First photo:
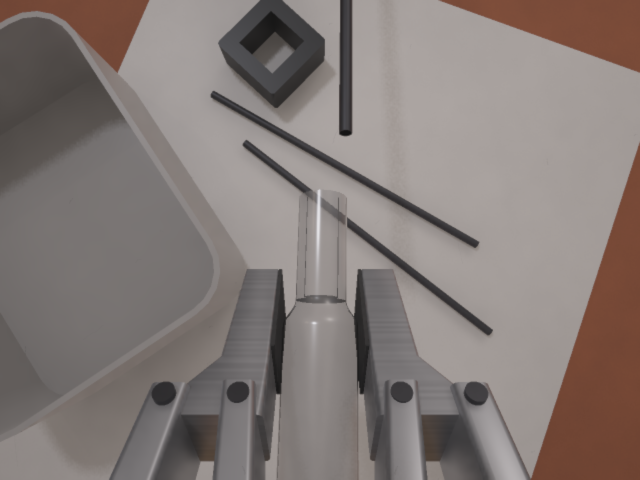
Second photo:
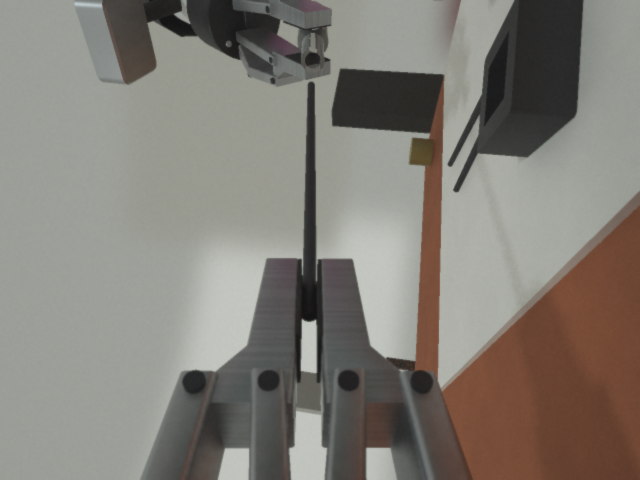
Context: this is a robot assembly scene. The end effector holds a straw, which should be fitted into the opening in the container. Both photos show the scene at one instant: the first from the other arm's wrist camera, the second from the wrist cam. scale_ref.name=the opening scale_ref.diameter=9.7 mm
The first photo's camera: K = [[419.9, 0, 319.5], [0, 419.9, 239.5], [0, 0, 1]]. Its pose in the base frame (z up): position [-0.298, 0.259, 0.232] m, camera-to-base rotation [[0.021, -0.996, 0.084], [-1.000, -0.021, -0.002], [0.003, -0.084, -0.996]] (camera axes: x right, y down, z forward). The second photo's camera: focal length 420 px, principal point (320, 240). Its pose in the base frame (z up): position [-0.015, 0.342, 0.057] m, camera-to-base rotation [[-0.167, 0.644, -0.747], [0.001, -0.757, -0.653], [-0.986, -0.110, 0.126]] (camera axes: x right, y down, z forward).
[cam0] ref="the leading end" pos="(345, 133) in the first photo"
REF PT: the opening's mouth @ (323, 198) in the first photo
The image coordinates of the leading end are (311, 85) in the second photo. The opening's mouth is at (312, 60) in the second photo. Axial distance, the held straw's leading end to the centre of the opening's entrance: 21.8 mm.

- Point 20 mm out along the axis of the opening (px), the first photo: (324, 139)
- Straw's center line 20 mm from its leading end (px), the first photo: (345, 78)
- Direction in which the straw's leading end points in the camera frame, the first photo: [-0.02, 0.97, -0.26]
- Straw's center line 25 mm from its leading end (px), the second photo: (311, 102)
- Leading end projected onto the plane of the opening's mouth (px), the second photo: (311, 71)
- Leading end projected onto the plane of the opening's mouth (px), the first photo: (345, 197)
